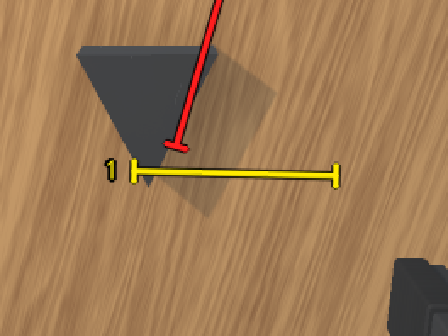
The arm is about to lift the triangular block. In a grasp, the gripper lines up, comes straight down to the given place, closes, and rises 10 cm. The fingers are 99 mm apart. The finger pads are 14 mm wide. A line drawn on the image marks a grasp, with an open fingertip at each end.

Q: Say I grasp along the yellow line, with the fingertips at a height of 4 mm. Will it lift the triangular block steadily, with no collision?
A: No
